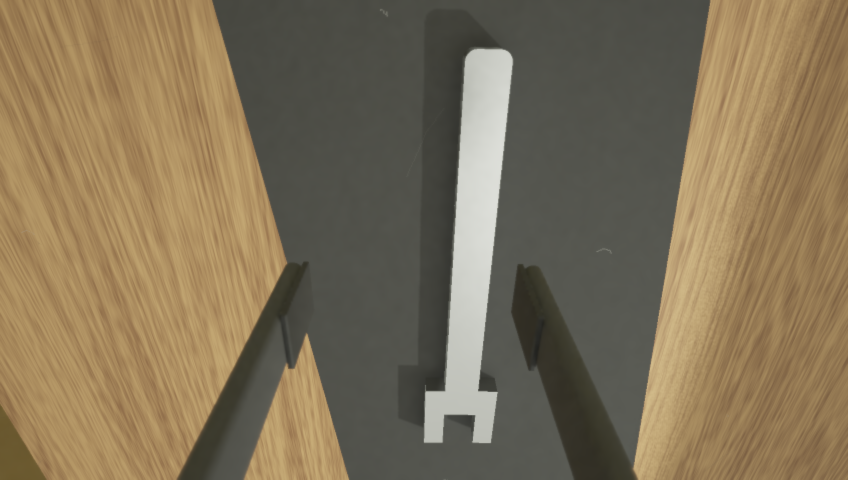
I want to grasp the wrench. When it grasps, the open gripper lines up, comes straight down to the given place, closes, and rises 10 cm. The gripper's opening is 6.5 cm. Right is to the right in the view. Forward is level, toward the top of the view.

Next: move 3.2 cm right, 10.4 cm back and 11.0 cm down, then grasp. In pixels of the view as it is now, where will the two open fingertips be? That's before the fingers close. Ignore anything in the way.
[415, 326] and [516, 327]

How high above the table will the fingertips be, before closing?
0.5 cm

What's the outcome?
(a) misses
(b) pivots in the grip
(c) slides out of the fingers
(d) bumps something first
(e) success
e
